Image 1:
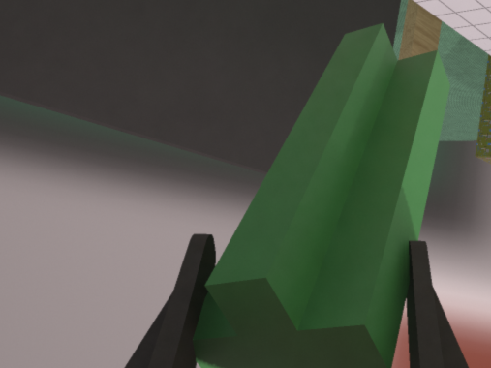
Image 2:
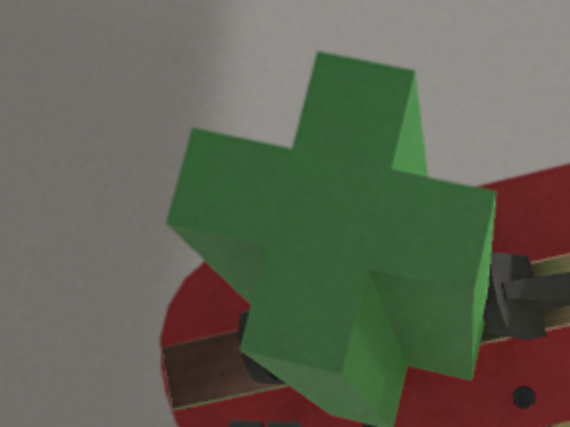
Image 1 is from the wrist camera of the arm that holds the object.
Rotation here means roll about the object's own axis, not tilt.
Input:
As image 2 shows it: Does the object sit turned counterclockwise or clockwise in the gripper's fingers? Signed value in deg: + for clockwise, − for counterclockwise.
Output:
24
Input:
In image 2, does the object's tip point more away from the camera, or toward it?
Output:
toward
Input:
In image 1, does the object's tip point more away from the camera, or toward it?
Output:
away
